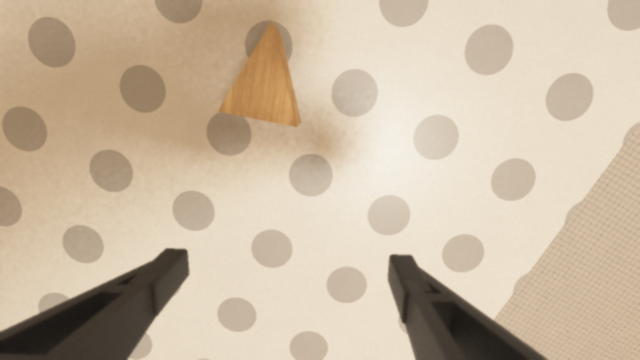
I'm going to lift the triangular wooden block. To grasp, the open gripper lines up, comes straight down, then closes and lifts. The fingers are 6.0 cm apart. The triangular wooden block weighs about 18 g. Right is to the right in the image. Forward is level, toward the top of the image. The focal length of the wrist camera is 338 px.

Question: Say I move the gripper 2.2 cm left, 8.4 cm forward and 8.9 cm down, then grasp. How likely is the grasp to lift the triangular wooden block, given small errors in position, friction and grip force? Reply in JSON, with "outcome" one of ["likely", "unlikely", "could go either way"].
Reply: {"outcome": "likely"}

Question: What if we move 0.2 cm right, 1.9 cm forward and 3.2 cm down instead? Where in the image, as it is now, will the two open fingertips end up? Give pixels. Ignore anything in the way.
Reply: (222, 178) and (380, 182)

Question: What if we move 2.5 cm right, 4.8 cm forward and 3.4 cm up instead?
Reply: (232, 98) and (587, 106)

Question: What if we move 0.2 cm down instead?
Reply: (192, 259) and (387, 264)
